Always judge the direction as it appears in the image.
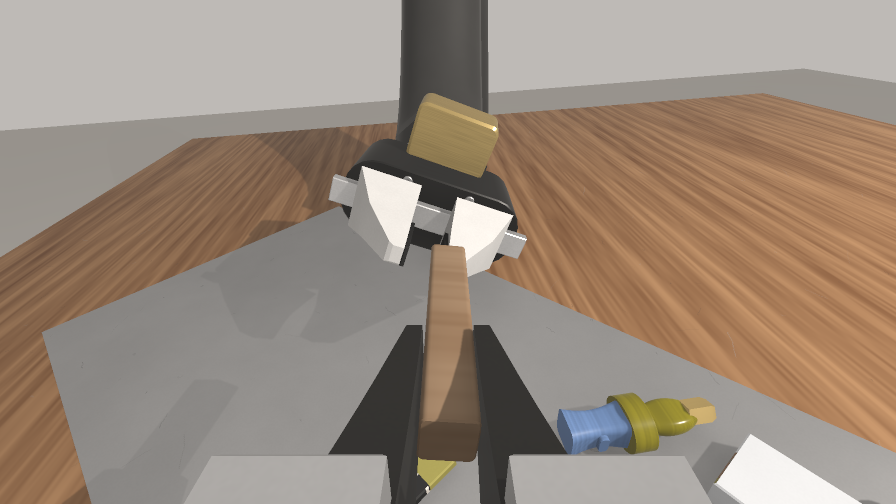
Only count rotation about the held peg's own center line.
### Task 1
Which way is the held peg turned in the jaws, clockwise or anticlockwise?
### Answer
Clockwise
